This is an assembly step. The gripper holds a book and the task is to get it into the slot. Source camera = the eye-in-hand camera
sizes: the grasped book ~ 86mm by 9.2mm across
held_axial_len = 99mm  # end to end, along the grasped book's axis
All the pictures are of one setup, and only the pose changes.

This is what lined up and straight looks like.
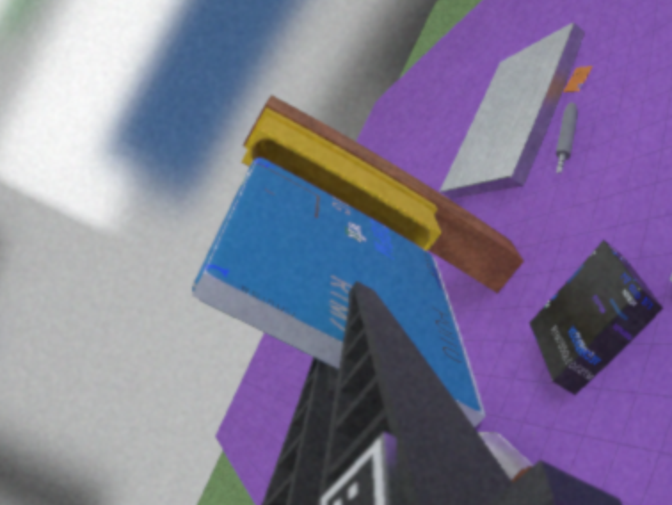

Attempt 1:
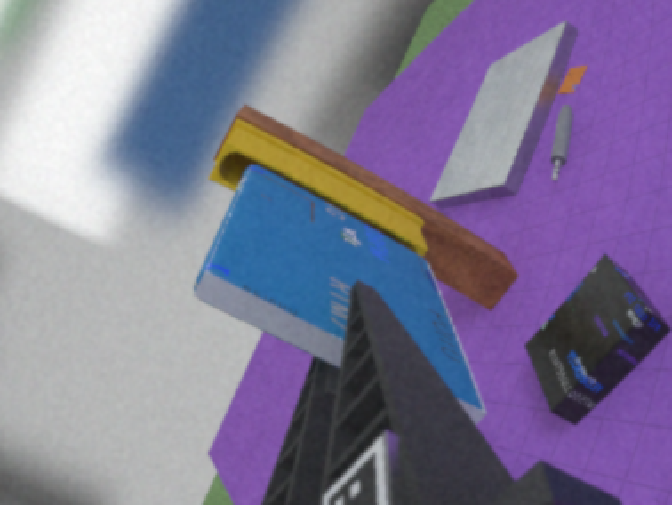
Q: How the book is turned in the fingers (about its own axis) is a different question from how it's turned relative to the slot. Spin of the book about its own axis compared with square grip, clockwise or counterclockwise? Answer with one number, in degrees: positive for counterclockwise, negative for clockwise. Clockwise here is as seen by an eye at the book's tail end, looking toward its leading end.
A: 0
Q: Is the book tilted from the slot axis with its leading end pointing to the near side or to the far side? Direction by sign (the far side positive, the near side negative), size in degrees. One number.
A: 1
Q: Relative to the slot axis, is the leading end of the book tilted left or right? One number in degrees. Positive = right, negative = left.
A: -1
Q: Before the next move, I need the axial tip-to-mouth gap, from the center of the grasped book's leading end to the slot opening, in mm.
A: 0

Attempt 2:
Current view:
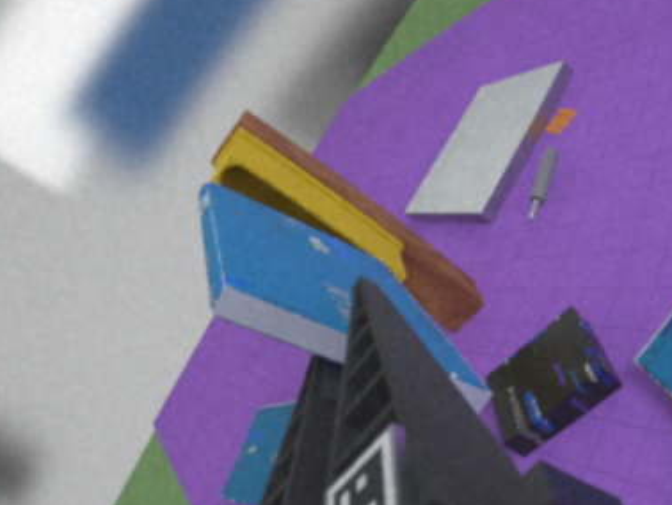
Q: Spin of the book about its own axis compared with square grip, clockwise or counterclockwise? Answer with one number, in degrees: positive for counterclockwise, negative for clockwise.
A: -1
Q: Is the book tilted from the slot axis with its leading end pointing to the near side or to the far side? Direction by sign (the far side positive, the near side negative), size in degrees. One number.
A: 6
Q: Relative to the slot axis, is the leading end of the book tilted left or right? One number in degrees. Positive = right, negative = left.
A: -12
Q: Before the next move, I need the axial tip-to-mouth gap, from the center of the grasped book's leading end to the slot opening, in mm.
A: 8

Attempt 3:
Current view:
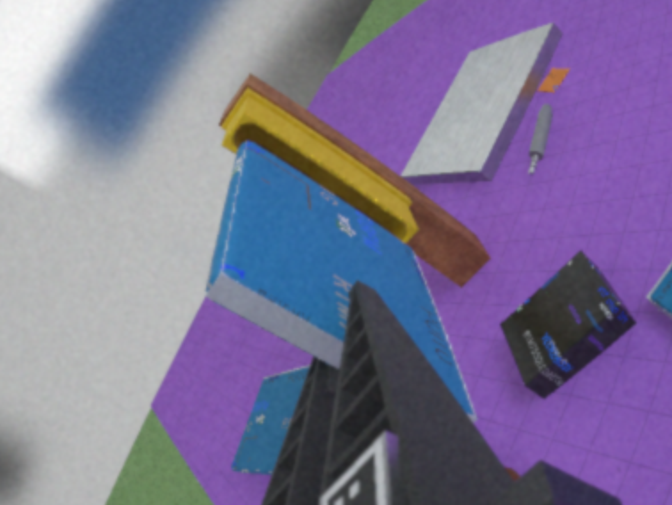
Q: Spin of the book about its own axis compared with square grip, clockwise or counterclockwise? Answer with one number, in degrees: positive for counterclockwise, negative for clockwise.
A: -6
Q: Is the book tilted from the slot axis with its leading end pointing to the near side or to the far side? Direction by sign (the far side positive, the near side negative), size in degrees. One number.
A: 0
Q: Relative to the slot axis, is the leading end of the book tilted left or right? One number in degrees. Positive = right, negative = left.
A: 0
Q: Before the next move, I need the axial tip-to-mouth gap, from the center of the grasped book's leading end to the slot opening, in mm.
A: 18

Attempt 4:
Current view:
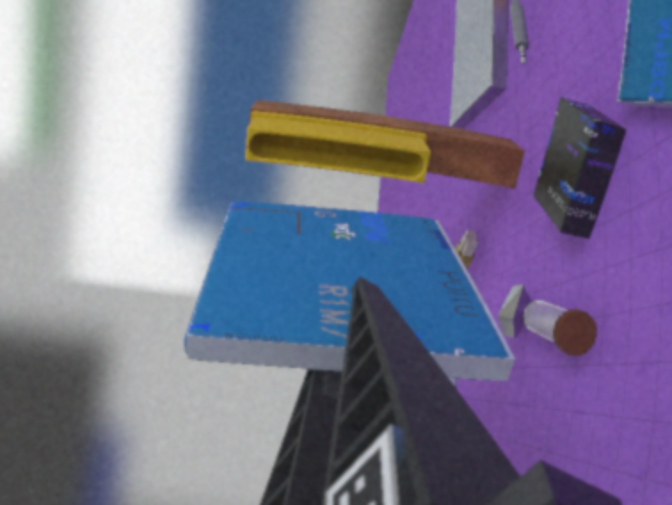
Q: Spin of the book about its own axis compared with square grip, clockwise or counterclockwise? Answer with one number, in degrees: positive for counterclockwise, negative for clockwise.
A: 25
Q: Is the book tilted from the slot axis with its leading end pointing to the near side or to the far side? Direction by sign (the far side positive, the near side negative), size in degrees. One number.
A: 1
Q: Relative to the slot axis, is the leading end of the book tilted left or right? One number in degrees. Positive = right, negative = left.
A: -3
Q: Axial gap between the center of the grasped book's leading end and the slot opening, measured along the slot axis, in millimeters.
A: Can't tell exactly at this size: roughly 49 to 79 mm. A closer look would help.

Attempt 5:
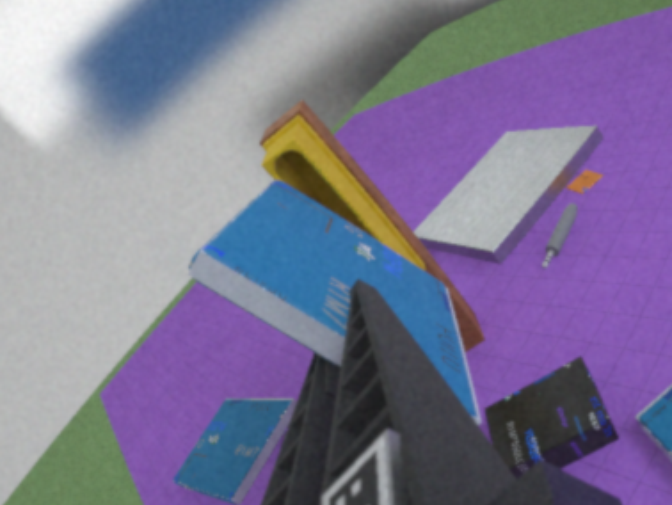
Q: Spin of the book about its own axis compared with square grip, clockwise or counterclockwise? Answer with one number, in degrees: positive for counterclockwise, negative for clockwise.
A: 0
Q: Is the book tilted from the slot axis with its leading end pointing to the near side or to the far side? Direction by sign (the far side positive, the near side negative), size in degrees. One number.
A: 9
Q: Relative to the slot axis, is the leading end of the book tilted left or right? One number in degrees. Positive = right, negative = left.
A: 4
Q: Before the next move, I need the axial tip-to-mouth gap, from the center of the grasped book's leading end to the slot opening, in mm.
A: 7
